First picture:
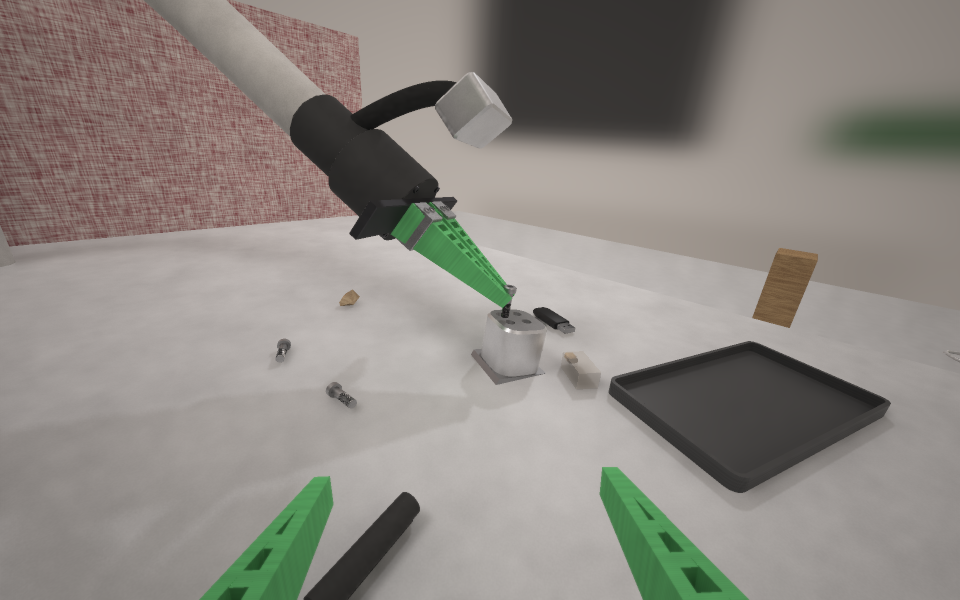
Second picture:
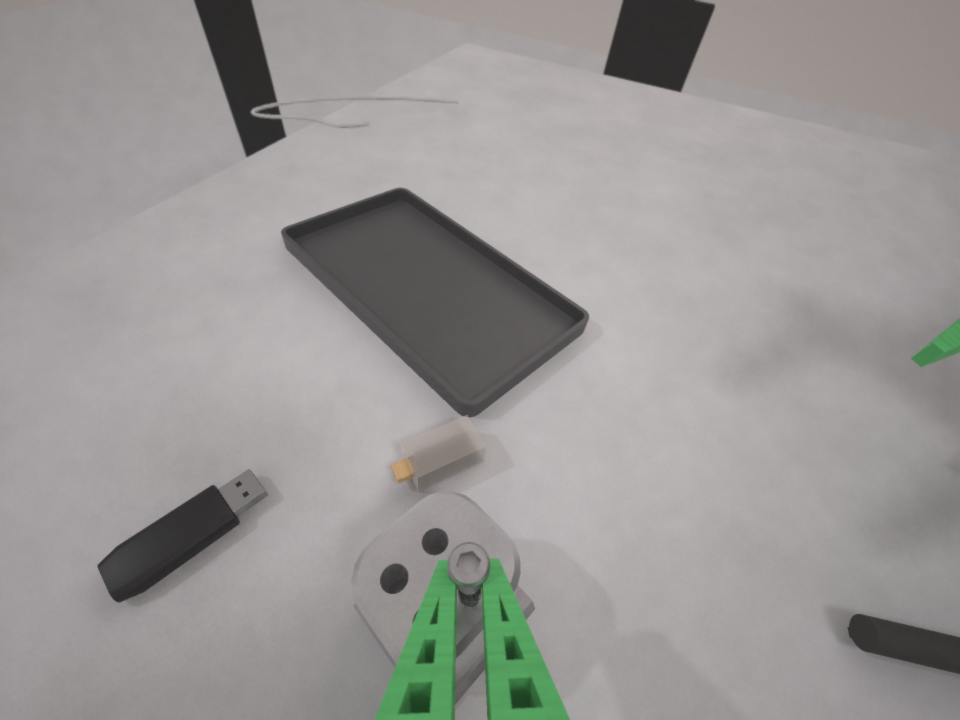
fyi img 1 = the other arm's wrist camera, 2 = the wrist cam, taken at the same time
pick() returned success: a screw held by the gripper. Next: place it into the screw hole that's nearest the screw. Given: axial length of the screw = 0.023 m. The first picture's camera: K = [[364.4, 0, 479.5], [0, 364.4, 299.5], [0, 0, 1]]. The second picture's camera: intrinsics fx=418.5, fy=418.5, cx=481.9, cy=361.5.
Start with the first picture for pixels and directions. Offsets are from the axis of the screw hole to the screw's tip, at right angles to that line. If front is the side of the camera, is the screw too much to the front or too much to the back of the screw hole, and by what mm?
Too much to the back, 1 mm.

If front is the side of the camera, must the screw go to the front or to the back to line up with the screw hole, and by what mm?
To the front, 1 mm.

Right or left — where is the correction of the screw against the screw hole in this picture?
Right
